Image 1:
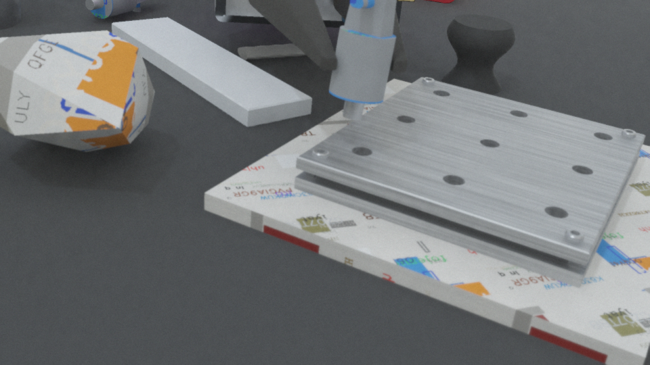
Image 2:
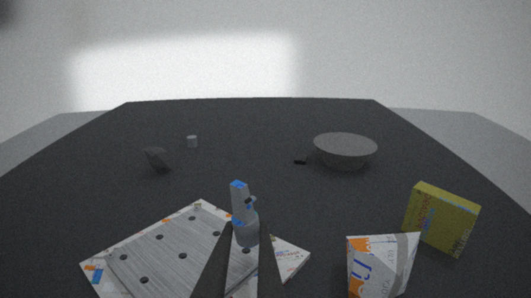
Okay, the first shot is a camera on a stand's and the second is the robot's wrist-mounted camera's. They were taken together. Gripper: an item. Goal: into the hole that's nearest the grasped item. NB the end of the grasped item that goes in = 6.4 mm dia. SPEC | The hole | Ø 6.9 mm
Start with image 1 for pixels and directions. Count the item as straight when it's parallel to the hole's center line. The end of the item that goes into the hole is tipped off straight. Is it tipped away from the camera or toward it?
toward
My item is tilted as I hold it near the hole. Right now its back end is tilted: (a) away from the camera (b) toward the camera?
a
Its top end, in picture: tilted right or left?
right
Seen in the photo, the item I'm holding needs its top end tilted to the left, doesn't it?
Yes
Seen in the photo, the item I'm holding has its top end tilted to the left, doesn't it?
No
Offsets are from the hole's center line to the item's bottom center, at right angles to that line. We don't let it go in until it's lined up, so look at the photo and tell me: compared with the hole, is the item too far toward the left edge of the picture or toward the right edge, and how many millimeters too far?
Toward the left edge, 5 mm
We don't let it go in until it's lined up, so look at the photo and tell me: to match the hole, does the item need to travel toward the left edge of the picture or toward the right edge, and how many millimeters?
Toward the right edge, 5 mm
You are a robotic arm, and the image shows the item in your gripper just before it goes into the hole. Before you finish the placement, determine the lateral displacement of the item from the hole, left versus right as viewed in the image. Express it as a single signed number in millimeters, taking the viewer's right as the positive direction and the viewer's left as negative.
-5 mm
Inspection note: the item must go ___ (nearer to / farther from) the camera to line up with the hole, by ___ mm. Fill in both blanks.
Nearer to, 4 mm
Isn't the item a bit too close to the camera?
No
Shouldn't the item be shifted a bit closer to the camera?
Yes
